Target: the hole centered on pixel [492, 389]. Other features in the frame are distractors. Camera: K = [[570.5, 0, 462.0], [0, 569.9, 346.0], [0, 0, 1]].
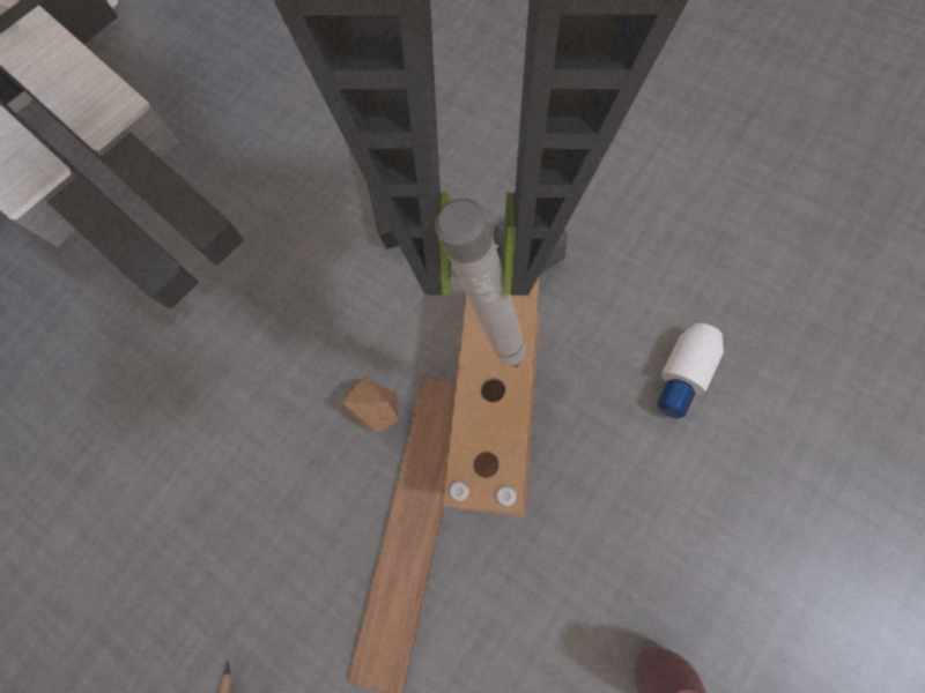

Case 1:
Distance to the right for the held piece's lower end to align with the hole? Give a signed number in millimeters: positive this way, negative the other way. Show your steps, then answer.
Bottom at (516, 366), hole at (492, 389)
Gap along the axis ≈ 33.6 mm
Pushed straight in, it lands at (520, 391)
Its miss has a component of 27.8 px to the right
Scale that way ≈ 2.75 px/mm
Offset = 27.8 / 2.75 = 10.1 mm
Answer: -10.1

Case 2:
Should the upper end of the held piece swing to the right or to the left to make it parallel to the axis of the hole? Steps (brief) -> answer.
Bottom at (516, 366)
50 mm back along its center line: (492, 305)
If it were straight, that would be at (506, 308)
The difference has a component of 14.1 px to the left
At about 4.46 px/mm, that's 14.1 / 4.46 = 3.2 mm
Its upper end leans asin(3.2 / 50) = 4° that way, so its bottom points to the right
Answer: right

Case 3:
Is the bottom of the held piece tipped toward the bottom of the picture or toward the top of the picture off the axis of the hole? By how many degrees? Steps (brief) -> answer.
Bottom at (516, 366)
50 mm back along its center line: (492, 305)
If it were straight, that would be at (506, 308)
The difference has a component of 3.9 px toward the top of the picture
At about 4.16 px/mm, that's 3.9 / 4.16 = 0.9 mm
Its upper end leans asin(0.9 / 50) = 1° that way, so its bottom points toward the bottom of the picture
Answer: 1° down

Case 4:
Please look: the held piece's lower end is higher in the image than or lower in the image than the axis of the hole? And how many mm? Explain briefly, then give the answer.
Bottom at (516, 366), hole at (492, 389)
Gap along the axis ≈ 33.6 mm
Pushed straight in, it lands at (520, 391)
Its miss has a component of 2.1 px toward the bottom of the picture
Scale that way ≈ 2.69 px/mm
Offset = 2.1 / 2.69 = 0.8 mm
Answer: 0.8 mm lower
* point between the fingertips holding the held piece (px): (476, 276)
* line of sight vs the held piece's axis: 17°
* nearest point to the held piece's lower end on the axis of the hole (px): (483, 365)
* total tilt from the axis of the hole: 4°
